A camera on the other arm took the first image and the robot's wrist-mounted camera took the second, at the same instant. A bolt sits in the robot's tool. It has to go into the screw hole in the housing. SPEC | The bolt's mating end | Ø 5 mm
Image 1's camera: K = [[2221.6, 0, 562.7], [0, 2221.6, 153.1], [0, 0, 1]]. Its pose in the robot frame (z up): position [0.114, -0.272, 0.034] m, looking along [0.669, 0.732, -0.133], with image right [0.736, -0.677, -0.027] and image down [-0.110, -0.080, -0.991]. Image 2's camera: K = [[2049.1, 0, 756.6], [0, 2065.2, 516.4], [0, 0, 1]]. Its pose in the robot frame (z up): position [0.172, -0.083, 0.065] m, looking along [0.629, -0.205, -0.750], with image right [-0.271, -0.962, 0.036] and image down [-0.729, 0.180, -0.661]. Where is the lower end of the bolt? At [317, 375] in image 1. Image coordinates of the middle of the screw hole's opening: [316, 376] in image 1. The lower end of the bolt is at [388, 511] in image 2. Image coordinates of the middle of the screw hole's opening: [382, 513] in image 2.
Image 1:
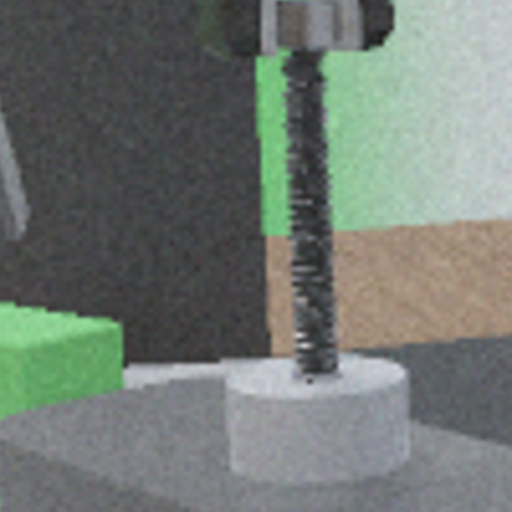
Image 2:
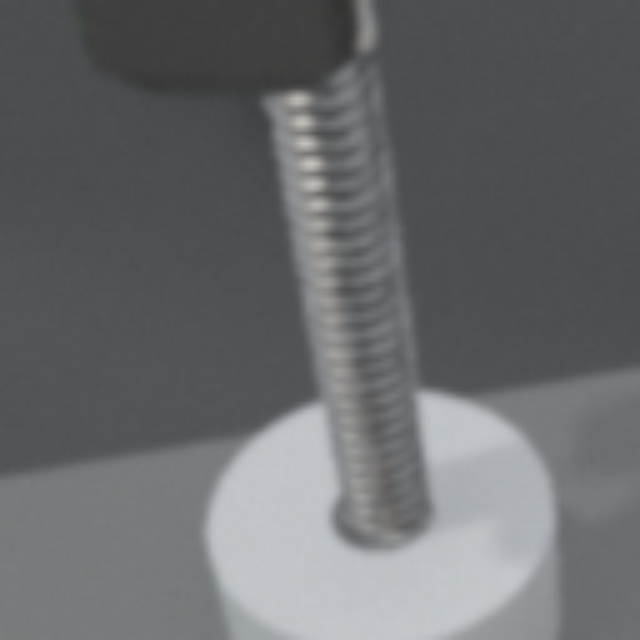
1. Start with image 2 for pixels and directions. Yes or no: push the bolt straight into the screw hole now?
Yes. It's lined up and straight, so guide it straight in.
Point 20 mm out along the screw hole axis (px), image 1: [308, 187]
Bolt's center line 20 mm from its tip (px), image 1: [309, 186]
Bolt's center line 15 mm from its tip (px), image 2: [357, 308]
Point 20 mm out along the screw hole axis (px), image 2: [339, 232]
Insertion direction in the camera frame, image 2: [-0.04, 0.66, 0.75]
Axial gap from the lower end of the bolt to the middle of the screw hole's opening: 0.000 m
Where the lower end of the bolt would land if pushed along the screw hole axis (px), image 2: [388, 513]
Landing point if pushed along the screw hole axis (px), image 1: [317, 377]
